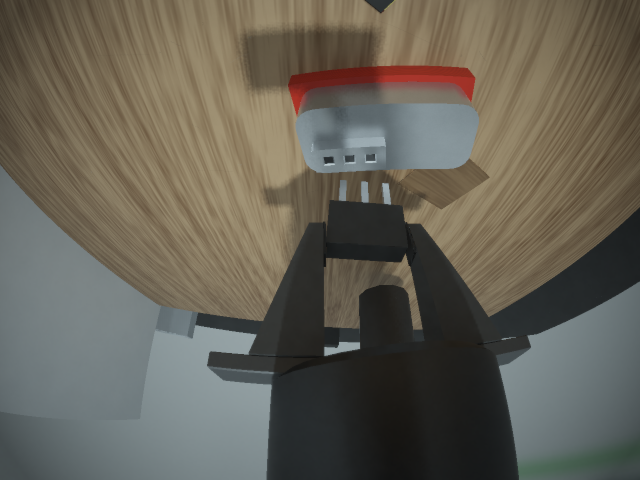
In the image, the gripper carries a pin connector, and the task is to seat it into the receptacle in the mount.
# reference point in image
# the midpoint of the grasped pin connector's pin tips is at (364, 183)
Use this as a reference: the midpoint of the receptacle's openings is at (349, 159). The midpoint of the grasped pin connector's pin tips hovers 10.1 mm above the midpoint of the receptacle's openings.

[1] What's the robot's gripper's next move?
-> Swing the pin connector's back end 6 deg further from the camera, pivoting on its leading end. Twist it 9 deg anticlockwise, as seen from its back end. Shift the pin connector 8.0 mm to the left and 9.7 mm nearer to the camera. Then slide it straight in.

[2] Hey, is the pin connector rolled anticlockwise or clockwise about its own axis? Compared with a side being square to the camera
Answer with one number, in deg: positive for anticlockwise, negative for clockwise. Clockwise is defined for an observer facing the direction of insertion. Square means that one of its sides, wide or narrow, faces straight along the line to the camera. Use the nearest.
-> -8

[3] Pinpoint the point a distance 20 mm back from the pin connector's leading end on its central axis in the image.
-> (365, 209)

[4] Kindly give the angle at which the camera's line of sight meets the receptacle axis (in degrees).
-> 42

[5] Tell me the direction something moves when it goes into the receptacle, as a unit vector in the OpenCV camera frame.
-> [0.07, -0.86, 0.51]

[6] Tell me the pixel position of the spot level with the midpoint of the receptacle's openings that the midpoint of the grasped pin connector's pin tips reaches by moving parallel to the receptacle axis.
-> (363, 171)
